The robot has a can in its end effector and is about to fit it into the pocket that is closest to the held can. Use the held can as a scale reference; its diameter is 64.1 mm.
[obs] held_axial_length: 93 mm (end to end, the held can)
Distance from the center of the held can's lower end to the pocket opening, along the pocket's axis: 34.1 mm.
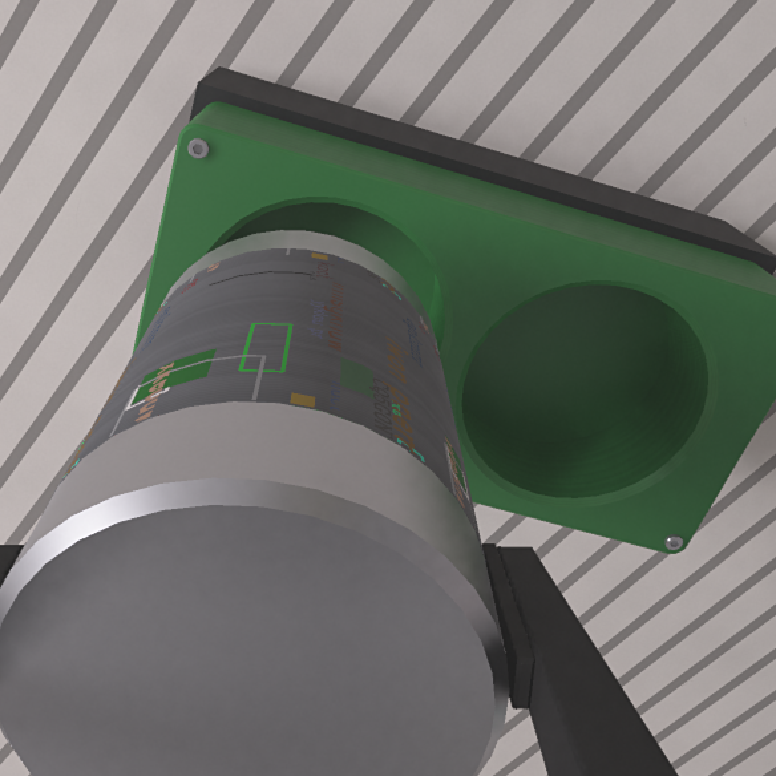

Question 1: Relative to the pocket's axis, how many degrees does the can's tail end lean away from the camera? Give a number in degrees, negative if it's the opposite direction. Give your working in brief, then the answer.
If it were straight, the can would be seen about 27° from end-on
It's seen about 27° from end-on
Its tail end leans 27 - 27 = 0°
Answer: 0
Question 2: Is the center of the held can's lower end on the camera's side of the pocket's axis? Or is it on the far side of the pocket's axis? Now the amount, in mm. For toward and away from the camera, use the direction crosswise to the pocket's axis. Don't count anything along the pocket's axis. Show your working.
Leading end at [294, 365], pocket at [319, 327]
Gap along the axis ≈ 34.1 mm
Pushed straight in, it lands at [302, 307]
Its miss has a component of 17.6 px towards the camera
Scale that way ≈ 3.48 px/mm
Offset = 17.6 / 3.48 = 5.1 mm
Answer: 5.1 mm to the camera's side
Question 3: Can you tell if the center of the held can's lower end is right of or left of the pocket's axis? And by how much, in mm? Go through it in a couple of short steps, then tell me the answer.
Leading end at [294, 365], pocket at [319, 327]
Gap along the axis ≈ 34.1 mm
Pushed straight in, it lands at [302, 307]
Its miss has a component of 19.1 px left
Scale that way ≈ 3.79 px/mm
Offset = 19.1 / 3.79 = 5.0 mm
Answer: 5.0 mm left
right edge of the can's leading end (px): [426, 381]
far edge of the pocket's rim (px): [306, 434]
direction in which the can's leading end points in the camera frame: [0.03, -0.41, 0.91]
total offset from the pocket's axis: 7.1 mm
